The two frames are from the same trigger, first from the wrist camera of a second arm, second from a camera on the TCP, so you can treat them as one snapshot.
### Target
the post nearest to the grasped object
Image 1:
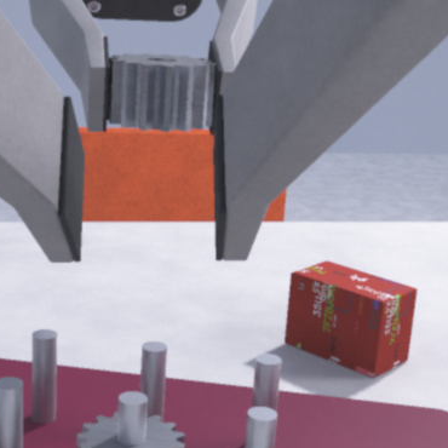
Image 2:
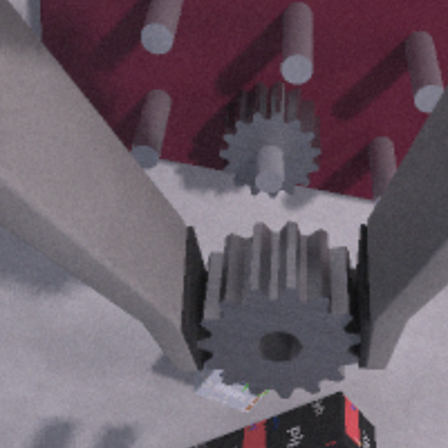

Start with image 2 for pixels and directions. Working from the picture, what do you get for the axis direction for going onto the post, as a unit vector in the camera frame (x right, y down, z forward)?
[0.02, -0.74, 0.68]
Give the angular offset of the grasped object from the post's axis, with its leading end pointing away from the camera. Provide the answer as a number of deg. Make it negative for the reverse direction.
0
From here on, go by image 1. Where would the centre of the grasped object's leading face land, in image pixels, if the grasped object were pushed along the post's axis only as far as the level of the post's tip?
(147, 353)
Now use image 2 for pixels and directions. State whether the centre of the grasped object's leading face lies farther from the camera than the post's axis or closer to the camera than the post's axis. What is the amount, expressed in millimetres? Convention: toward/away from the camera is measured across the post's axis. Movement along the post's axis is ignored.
Farther, 5.7 mm
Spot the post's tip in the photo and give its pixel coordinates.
(297, 69)
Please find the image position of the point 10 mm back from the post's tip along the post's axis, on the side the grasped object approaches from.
(296, 90)
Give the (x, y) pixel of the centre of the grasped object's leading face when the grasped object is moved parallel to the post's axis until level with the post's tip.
(287, 89)
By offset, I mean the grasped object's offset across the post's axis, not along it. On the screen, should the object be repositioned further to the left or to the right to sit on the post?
It should be repositioned further to the right.
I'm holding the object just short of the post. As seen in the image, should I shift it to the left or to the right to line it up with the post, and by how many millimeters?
To the right, 2.3 mm
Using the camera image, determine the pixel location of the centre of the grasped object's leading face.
(281, 280)
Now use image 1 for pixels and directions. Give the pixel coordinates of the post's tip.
(154, 346)
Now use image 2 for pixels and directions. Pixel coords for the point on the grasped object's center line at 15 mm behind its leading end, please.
(279, 335)
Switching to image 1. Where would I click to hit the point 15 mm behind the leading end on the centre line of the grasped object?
(161, 69)
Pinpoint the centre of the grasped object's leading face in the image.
(158, 121)
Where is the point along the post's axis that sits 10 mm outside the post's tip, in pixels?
(156, 317)
